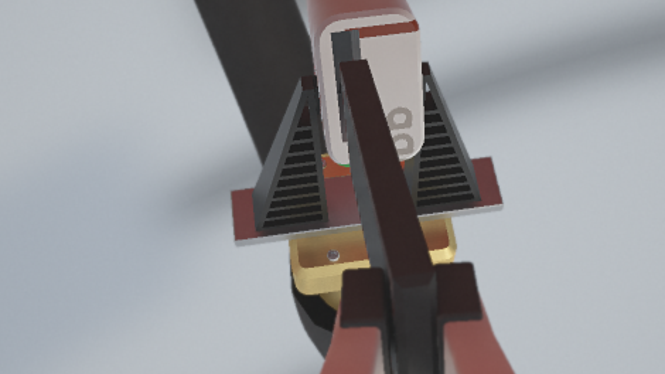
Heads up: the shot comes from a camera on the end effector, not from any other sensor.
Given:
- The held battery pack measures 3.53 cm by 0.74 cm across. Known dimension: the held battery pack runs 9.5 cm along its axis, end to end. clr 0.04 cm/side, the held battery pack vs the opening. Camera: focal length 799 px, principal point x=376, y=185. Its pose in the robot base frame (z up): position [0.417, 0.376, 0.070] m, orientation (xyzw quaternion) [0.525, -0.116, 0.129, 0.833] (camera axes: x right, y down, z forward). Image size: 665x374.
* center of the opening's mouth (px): x=350, y=88
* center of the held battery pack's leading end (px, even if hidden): x=357, y=117
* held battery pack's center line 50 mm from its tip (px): x=383, y=217
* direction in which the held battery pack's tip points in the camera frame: [-0.14, -0.52, 0.84]
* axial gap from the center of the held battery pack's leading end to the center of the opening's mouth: 19 mm
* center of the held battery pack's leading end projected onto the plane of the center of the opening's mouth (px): x=350, y=88
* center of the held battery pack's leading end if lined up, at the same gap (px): x=357, y=117
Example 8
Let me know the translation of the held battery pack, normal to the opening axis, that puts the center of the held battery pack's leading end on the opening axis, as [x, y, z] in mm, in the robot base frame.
[0.0, 0.0, 0.0]
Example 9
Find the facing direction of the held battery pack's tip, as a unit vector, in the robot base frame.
[0.00, -0.99, -0.13]
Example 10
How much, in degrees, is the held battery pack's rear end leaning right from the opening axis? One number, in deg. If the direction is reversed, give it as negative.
0
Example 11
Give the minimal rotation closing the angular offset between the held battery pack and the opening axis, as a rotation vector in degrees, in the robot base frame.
[0, 0, 0]
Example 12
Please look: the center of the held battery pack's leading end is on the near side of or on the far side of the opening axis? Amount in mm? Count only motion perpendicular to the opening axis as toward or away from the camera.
0 mm
